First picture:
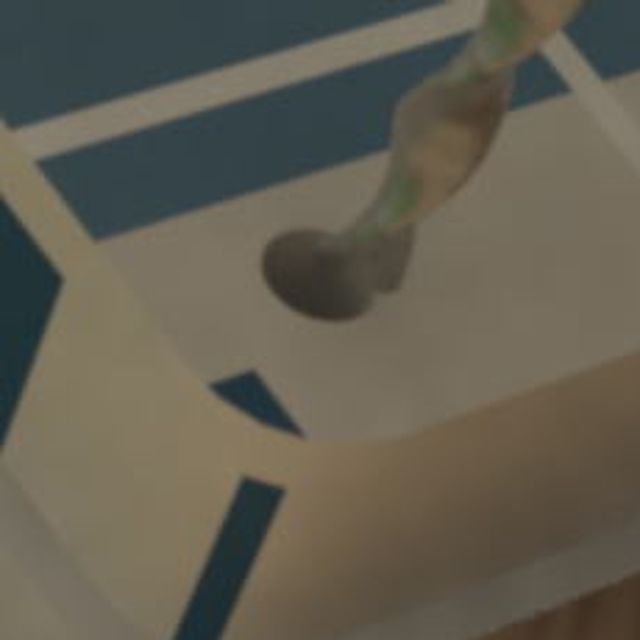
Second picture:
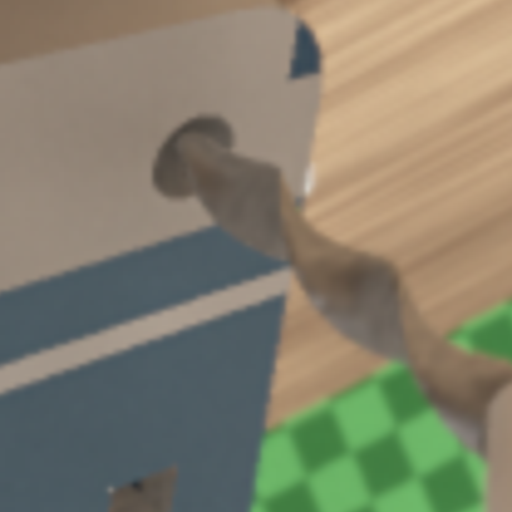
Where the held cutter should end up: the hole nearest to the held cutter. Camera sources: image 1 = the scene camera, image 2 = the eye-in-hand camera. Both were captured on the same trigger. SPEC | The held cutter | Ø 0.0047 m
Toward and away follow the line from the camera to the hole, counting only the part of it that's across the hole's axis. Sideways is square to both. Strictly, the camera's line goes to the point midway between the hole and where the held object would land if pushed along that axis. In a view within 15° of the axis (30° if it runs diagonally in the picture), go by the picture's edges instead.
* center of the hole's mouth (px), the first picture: [319, 275]
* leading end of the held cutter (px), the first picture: [355, 269]
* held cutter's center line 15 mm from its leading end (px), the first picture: [478, 70]
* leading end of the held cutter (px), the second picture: [201, 154]
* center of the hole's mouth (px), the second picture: [193, 157]
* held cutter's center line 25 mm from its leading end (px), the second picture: [445, 365]
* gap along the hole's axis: 1.6 mm
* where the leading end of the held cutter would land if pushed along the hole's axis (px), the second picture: [187, 141]
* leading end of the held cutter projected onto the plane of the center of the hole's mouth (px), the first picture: [345, 290]
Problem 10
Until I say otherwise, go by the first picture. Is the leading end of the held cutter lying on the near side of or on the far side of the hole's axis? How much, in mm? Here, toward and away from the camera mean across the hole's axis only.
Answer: near side, 0.3 mm
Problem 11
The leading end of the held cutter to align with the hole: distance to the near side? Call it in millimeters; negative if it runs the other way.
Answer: -0.3
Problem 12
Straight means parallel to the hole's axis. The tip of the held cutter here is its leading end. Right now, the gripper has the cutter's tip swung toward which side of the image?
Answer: Left
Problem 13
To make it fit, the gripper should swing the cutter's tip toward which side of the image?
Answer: Right
